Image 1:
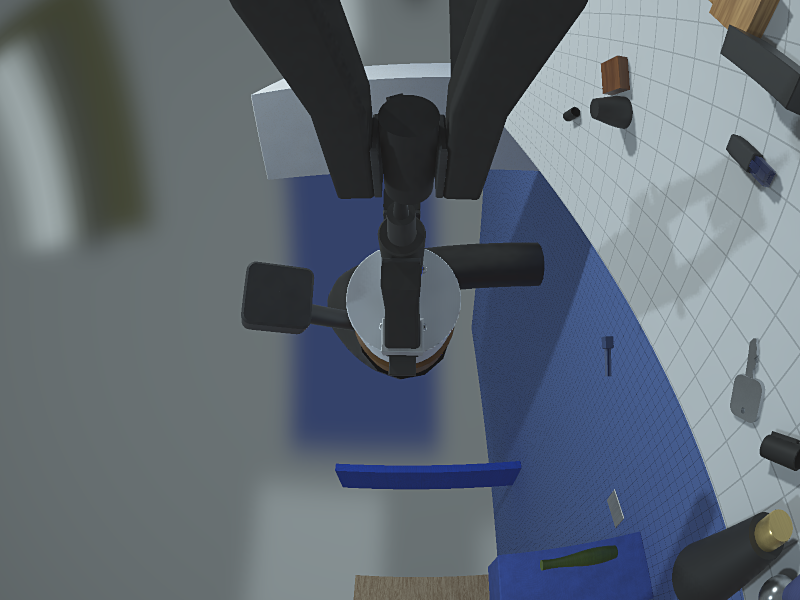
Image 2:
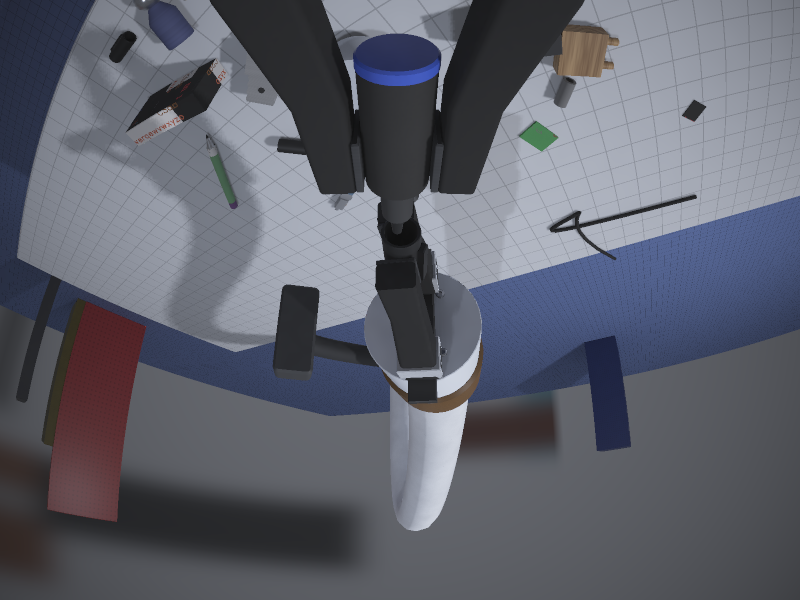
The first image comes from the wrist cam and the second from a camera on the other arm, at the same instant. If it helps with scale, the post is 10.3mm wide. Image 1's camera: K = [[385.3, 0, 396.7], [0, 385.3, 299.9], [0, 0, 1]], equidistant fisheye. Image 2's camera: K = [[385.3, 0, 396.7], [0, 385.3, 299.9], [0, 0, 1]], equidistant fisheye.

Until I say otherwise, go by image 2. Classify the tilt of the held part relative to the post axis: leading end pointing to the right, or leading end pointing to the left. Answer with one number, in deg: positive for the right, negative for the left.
-3
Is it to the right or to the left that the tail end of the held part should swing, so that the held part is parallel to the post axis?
Left
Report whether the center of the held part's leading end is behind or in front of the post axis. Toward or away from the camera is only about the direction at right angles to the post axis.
Behind
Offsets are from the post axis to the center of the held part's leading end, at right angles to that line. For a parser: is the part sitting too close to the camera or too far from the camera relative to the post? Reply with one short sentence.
It is too far from the camera.
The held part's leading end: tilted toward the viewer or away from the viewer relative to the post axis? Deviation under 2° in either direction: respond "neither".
neither
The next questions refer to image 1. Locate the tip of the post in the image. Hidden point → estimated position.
[400, 196]
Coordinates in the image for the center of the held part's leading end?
[408, 185]
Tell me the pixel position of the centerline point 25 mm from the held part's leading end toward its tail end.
[408, 124]
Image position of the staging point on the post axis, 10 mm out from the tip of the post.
[399, 177]
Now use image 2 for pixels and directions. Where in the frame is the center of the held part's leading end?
[401, 231]
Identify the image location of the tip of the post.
[397, 230]
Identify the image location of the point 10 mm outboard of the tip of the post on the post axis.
[397, 246]
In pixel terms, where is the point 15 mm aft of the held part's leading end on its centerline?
[402, 253]
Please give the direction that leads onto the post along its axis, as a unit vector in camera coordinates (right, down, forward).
[0.00, -0.40, -0.92]
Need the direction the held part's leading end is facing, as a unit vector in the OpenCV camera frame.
[-0.05, -0.40, -0.91]
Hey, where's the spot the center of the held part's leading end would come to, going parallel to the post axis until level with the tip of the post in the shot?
[401, 224]
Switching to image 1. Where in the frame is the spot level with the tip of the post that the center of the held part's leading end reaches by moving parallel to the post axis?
[408, 192]
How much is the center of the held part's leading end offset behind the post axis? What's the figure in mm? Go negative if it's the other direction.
1.3
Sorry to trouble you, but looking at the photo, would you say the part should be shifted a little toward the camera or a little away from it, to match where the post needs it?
toward
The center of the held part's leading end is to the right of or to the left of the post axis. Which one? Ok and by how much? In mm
Right, 2.4 mm
